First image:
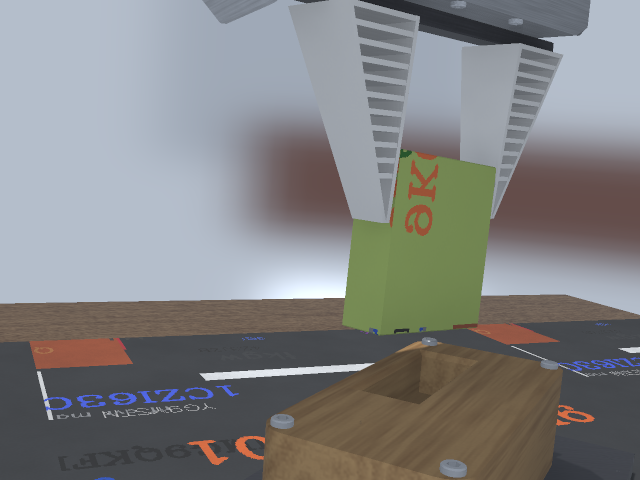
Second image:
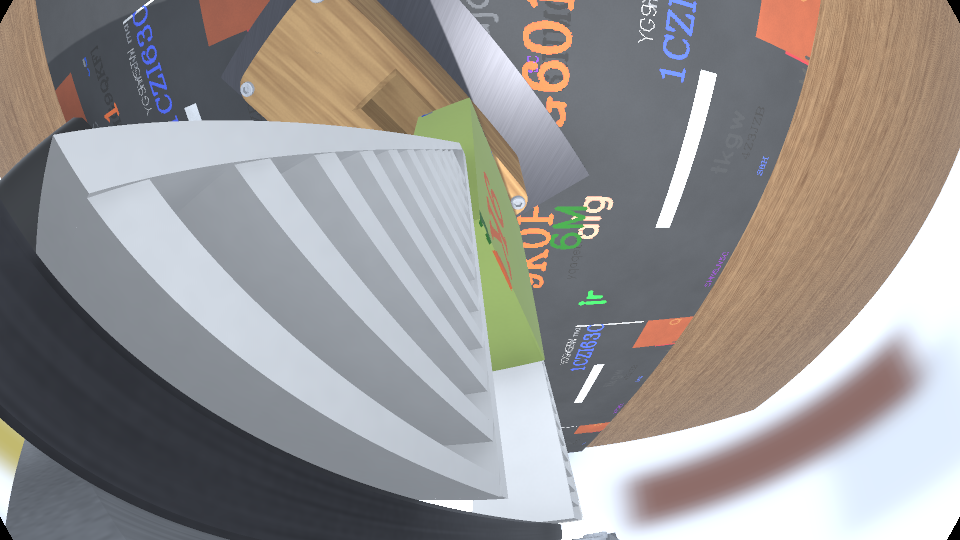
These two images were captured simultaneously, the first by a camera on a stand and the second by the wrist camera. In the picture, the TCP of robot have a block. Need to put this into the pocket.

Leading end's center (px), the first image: (413, 326)
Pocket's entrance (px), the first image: (419, 373)
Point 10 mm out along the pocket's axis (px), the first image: (422, 345)
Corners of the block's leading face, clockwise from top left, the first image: (343, 325), (440, 319), (475, 327), (379, 335)
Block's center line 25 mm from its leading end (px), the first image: (420, 260)
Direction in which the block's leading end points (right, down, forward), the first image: [-0.10, 0.99, 0.07]
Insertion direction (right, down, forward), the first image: [-0.07, 0.99, 0.12]
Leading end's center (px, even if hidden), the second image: (474, 174)
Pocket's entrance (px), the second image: (429, 146)
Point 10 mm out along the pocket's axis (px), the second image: (426, 157)
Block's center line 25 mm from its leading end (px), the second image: (477, 217)
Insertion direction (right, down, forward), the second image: [-0.01, -0.71, 0.70]
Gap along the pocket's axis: 12 mm
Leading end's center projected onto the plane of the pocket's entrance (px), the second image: (474, 159)
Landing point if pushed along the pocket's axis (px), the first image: (410, 358)
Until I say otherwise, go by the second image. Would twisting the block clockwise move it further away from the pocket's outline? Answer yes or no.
Yes
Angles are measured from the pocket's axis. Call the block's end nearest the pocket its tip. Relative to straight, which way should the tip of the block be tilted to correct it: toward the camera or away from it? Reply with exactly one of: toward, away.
away
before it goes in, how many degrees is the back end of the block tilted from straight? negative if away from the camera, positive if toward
-3°
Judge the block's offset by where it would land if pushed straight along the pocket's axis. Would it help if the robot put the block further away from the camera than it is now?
No
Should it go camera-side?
Yes.
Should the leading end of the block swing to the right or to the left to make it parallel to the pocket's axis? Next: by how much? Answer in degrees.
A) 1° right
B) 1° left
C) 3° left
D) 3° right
D
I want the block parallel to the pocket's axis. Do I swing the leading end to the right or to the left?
Right
